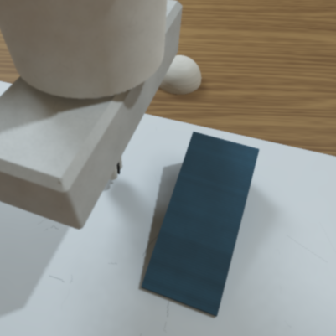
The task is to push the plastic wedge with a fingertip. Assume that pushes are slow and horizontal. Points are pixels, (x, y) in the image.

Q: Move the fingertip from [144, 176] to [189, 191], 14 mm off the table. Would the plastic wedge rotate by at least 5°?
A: No.

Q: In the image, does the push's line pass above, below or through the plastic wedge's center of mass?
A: Through it

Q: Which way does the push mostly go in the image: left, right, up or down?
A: right
